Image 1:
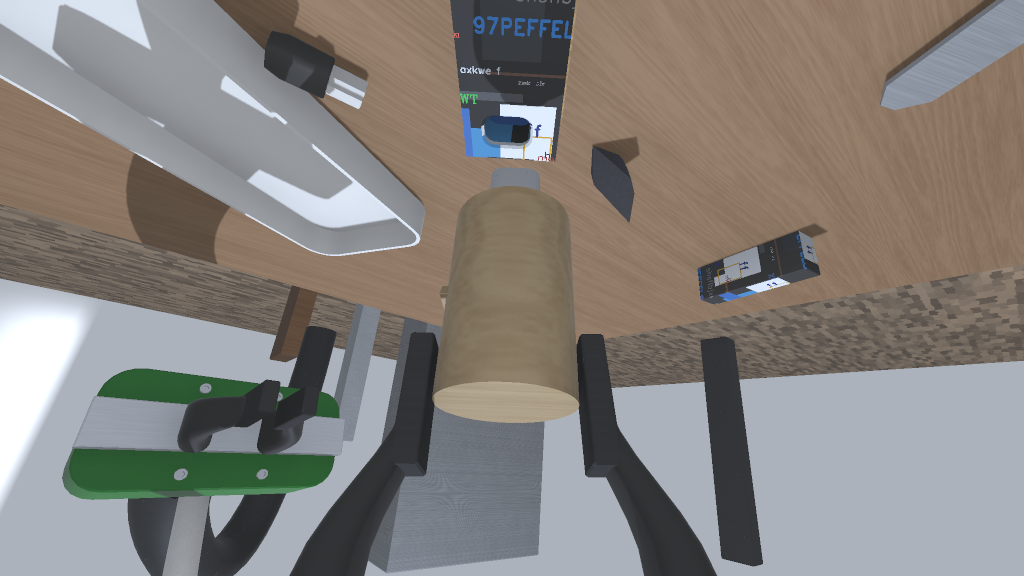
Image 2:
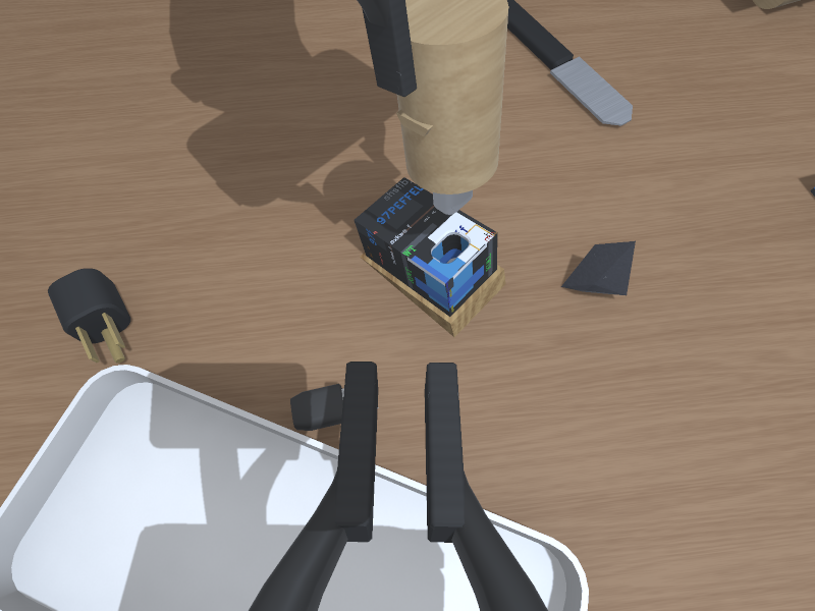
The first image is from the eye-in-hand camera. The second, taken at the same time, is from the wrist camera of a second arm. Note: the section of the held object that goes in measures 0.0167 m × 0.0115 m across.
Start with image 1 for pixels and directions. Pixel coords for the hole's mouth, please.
(507, 132)
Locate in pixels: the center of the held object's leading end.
(515, 180)
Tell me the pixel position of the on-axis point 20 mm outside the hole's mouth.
(502, 168)
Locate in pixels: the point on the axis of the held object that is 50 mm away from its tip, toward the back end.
(509, 305)
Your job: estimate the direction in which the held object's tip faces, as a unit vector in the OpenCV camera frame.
[0.04, -0.85, 0.53]
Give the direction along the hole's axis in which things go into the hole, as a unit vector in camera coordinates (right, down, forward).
[0.08, -0.84, 0.53]
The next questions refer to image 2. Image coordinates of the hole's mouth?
(449, 246)
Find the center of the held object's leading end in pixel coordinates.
(453, 200)
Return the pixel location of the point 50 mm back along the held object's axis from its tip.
(449, 95)
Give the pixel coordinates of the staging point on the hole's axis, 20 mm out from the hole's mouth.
(446, 217)
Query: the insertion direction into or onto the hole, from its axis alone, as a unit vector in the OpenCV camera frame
[0.14, 0.52, 0.84]
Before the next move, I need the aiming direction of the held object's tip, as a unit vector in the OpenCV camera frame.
[0.10, 0.54, 0.83]
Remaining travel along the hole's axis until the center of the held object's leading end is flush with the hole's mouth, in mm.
26.0 mm
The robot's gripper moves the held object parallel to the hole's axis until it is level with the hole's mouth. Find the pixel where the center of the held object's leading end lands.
(456, 239)
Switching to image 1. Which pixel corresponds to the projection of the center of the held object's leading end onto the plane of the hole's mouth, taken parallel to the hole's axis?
(520, 132)
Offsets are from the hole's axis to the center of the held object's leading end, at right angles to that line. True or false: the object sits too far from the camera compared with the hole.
False
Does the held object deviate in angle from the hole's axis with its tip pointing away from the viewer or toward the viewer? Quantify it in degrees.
0°
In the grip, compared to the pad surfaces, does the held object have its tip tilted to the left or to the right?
right
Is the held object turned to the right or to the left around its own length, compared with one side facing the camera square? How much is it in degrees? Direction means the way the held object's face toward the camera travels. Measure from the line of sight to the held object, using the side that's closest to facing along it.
left, 1°
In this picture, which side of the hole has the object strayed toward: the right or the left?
It has strayed toward the right.
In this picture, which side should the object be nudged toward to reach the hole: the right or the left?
It should be nudged toward the left.
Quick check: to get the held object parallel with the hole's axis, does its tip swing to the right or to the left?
right
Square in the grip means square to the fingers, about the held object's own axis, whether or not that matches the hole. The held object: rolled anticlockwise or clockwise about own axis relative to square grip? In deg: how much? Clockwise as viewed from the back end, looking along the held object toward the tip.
0°
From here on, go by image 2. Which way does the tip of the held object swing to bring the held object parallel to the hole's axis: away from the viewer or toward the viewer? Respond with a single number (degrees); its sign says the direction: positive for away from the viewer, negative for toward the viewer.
1
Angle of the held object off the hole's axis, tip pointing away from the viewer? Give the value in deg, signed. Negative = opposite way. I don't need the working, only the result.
-1
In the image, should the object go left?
Yes
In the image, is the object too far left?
No
